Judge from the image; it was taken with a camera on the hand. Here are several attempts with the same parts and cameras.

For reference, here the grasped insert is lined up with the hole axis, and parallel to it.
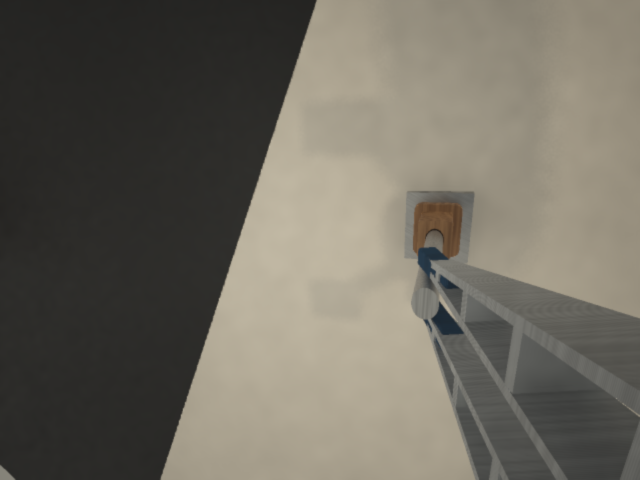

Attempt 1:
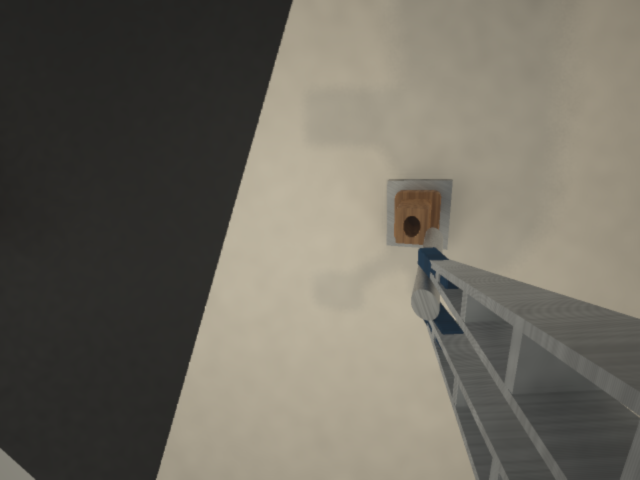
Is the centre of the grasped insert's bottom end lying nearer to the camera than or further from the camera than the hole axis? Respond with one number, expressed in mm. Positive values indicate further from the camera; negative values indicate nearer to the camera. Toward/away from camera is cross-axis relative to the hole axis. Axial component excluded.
2.9

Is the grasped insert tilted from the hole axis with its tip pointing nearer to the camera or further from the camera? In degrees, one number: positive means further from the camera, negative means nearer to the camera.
0

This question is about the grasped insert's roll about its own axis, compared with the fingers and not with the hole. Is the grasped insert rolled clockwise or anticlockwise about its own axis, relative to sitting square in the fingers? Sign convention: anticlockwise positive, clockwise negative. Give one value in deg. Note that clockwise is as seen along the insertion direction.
20

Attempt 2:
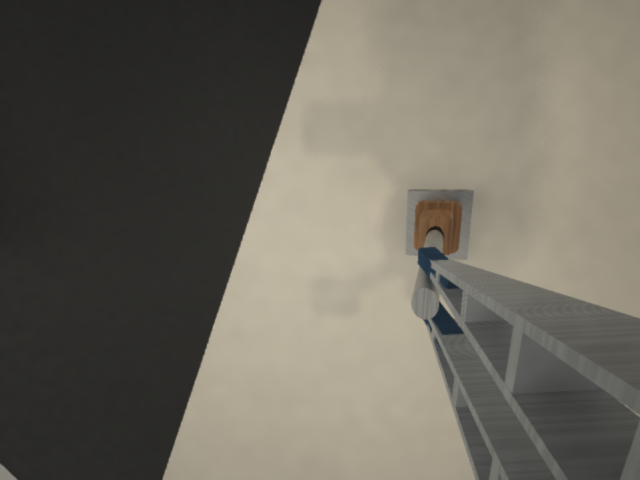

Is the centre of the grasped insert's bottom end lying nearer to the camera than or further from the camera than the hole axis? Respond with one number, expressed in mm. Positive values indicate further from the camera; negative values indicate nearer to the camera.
-0.1

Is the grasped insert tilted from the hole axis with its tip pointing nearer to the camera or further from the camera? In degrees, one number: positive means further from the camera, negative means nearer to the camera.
0

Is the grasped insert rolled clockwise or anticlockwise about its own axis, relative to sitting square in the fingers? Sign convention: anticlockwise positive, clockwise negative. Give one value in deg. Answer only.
0

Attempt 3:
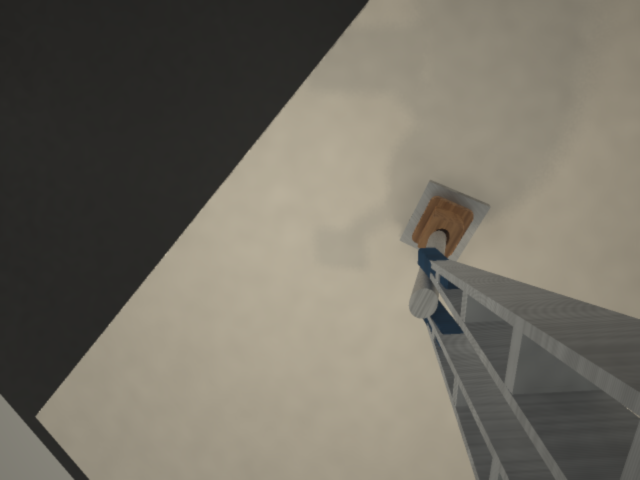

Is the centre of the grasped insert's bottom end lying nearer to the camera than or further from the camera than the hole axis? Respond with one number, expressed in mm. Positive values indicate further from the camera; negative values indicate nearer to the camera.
-1.5

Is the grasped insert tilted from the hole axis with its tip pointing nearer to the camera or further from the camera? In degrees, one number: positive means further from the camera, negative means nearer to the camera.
2

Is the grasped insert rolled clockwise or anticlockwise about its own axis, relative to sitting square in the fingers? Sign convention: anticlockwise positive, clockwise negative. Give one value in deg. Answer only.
-20
